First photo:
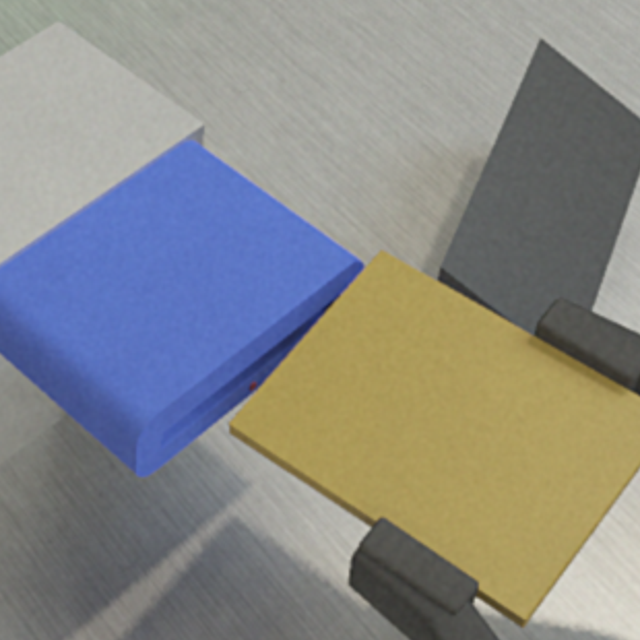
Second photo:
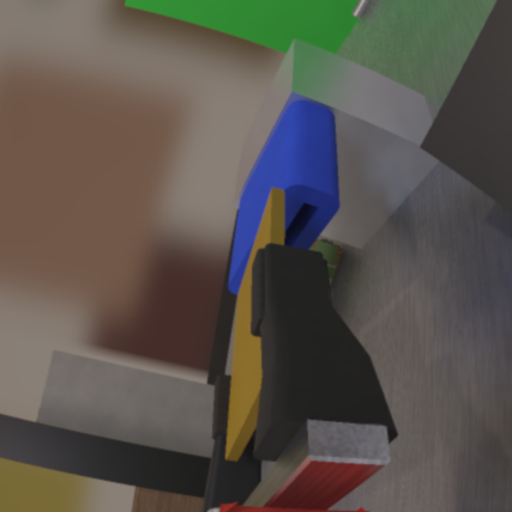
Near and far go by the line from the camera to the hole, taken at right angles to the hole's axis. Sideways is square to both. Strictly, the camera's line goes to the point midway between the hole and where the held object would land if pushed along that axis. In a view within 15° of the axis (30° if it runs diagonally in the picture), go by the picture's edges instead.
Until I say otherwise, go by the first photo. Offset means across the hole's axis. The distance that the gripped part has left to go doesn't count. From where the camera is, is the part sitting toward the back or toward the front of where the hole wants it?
front

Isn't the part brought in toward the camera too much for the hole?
Yes

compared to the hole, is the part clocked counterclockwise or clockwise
counterclockwise

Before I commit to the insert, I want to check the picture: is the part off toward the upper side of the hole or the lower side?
It's off toward the upper side in the picture.

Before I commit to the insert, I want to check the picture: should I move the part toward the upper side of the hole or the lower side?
Move it toward the lower side in the picture.

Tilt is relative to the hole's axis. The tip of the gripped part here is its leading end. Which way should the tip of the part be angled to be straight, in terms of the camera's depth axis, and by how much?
Away from the camera, 3°

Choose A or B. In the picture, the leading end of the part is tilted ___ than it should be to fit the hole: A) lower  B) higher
A

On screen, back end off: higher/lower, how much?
Higher, 6°

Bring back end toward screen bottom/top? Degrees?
Toward screen bottom, 6°
